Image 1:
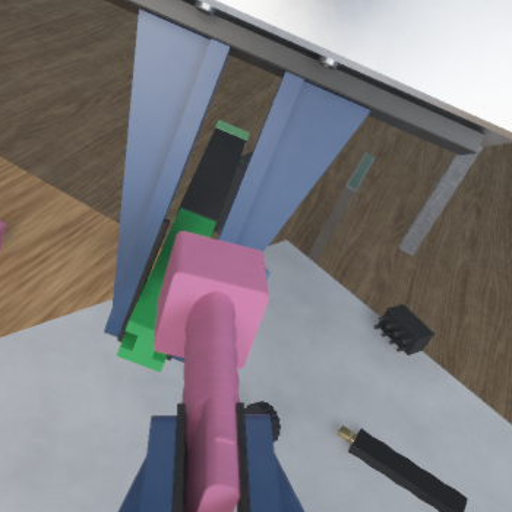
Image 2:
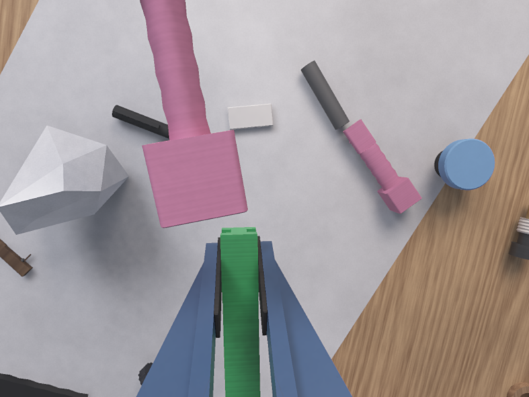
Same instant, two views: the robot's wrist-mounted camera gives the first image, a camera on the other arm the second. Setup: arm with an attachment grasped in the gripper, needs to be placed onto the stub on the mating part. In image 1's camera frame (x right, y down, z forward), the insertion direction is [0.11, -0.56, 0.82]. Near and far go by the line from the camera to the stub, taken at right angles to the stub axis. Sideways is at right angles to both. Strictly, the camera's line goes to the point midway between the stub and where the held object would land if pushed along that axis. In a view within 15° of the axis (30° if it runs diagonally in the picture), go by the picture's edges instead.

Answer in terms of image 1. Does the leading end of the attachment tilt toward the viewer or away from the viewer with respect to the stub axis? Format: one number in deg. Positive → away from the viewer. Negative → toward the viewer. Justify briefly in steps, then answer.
Leading end at x=210, y=278
50 mm back along its center line: x=210, y=417
If it were straight, that would be at x=163, y=421
The difference has a component of 16.3 px toward the viewer
At about 4.13 px/mm, that's 16.3 / 4.13 = 3.9 mm
Its rear end leans asin(3.9 / 50) = 4° that way, so its leading end points away from the viewer
So: 4
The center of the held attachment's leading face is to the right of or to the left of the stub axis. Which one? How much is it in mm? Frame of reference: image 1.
right, 9.2 mm
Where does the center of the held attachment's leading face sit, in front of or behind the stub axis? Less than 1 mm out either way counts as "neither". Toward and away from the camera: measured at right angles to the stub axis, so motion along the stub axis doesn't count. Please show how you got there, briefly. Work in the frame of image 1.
Image 1: leading end at x=210, y=278, stub at x=145, y=347
Image 2: leading end at x=205, y=210, stub at x=238, y=230
Let g be the gap along the axis, d the offset away from image 1's camera, and s the offset to the right in image 1
s ≈ 9.2 mm
In image 1 it looks -20.4 mm out along the axis: 0.63 g + 0.77 d - 0.03 s = -20.4
In image 2 it looks 5.3 mm out along the axis: 0.98 g + 0.2 d = 5.3
Solving: g = 12.9 mm, d = -36.7 mm
So: in front
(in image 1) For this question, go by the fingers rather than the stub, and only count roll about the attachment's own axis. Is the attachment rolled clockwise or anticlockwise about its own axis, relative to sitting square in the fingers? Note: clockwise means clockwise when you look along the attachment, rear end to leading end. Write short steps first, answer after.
Across its leading end, its midline runs from x=167, y=267 to x=252, y=288
Square in the fingers, that would run from x=165, y=278 to x=254, y=278
So it's rolled about 16° clockwise
So: clockwise
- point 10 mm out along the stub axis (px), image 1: x=135, y=369
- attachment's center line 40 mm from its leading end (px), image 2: x=172, y=47
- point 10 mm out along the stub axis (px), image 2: x=238, y=203
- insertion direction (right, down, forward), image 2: [0.02, 0.99, 0.11]
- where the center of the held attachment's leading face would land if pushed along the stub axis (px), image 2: x=207, y=260
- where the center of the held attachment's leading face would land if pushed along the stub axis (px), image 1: x=219, y=250
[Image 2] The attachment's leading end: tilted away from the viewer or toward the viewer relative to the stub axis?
away
